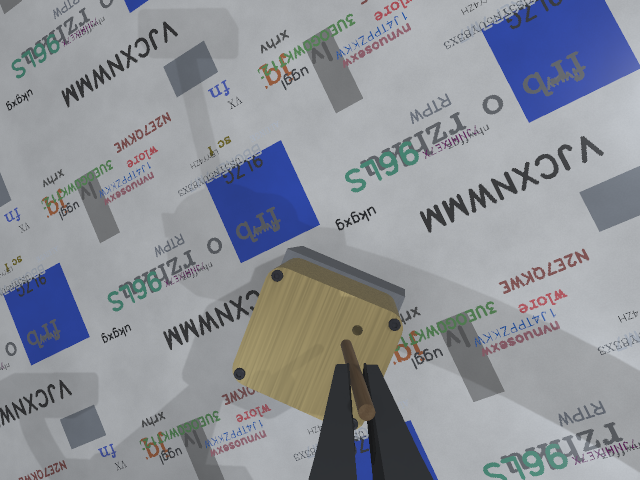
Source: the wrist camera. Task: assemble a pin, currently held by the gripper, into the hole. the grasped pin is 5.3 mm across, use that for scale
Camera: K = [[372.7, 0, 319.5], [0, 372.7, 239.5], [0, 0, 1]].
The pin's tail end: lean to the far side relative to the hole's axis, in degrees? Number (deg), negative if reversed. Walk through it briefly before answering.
Tip at (346, 344)
50 mm back along its center line: (361, 395)
If it were straight, that would be at (338, 395)
The difference has a component of 3.0 px to the near side
At about 2.87 px/mm, that's 3.0 / 2.87 = 1.0 mm
Its tail end leans asin(1.0 / 50) = 1° that way, so its tip points to the far side
Final answer: -1

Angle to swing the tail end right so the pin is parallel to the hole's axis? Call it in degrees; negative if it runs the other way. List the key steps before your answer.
Tip at (346, 344)
50 mm back along its center line: (361, 395)
If it were straight, that would be at (338, 395)
The difference has a component of 22.4 px right
At about 3.0 px/mm, that's 22.4 / 3.0 = 7.5 mm
Its tail end leans asin(7.5 / 50) = 9° that way, so its tip points left
Final answer: -9

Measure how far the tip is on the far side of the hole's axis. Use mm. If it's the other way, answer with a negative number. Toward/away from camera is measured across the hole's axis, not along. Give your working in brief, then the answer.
Tip at (346, 344), hole at (357, 330)
Gap along the axis ≈ 19.6 mm
Pushed straight in, it lands at (348, 331)
Its miss has a component of 2.9 px to the far side
Scale that way ≈ 1.88 px/mm
Offset = 2.9 / 1.88 = 1.5 mm
Final answer: 1.5

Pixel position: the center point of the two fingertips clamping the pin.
(355, 369)

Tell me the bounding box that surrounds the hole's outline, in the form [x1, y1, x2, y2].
[352, 325, 362, 335]

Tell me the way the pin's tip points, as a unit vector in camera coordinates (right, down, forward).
[-0.03, -0.06, 1.00]

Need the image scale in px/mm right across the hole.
1.9

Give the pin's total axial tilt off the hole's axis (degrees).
9 degrees
